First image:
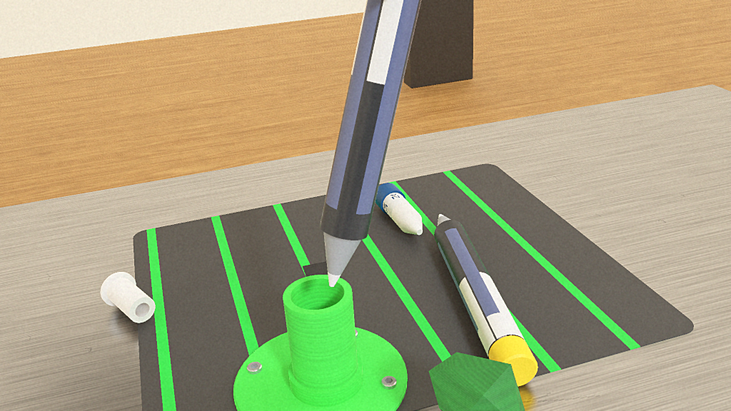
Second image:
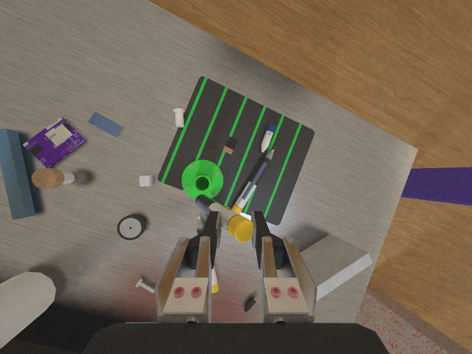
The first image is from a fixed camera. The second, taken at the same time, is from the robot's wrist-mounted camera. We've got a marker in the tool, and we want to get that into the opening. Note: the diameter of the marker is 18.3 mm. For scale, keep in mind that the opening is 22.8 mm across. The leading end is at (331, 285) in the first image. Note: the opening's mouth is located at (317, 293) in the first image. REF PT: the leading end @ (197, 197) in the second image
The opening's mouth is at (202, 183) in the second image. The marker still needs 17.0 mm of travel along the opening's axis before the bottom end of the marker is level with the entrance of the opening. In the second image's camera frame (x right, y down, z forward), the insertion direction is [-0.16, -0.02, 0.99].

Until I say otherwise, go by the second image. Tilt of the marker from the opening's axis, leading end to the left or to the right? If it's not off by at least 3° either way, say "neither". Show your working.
Leading end at (197, 197)
50 mm back along its center line: (207, 204)
If it were straight, that would be at (195, 203)
The difference has a component of 12.2 px to the right
At about 0.8 px/mm, that's 12.2 / 0.8 = 15.2 mm
Its back end leans asin(15.2 / 50) = 18° that way, so its leading end points to the left
Answer: Left
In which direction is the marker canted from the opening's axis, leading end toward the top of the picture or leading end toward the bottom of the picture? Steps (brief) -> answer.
Leading end at (197, 197)
50 mm back along its center line: (207, 204)
If it were straight, that would be at (195, 203)
The difference has a component of 1.9 px toward the bottom of the picture
At about 0.78 px/mm, that's 1.9 / 0.78 = 2.4 mm
Its back end leans asin(2.4 / 50) = 3° that way, so its leading end points toward the top of the picture
Answer: Up
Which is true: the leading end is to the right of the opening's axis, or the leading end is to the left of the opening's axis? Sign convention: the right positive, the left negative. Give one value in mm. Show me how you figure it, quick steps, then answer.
Leading end at (197, 197), opening at (202, 183)
Gap along the axis ≈ 17.0 mm
Pushed straight in, it lands at (198, 196)
Its miss has a component of 4.1 px to the left
Scale that way ≈ 0.62 px/mm
Offset = 4.1 / 0.62 = 6.6 mm
Answer: -6.6
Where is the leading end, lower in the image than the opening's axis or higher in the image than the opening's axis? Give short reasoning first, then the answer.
Leading end at (197, 197), opening at (202, 183)
Gap along the axis ≈ 17.0 mm
Pushed straight in, it lands at (198, 196)
Its miss has a component of 12.4 px toward the bottom of the picture
Scale that way ≈ 0.61 px/mm
Offset = 12.4 / 0.61 = 20.3 mm
Answer: Lower
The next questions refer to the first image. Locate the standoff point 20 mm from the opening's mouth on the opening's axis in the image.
(313, 253)
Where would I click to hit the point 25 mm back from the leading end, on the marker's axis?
(344, 225)
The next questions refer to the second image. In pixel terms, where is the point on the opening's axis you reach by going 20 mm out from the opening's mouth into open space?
(201, 184)
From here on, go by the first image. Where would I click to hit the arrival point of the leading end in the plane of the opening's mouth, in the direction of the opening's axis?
(335, 321)
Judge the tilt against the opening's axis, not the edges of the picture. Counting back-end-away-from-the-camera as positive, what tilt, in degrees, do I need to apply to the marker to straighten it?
-8 degrees
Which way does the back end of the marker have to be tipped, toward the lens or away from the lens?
Toward the lens
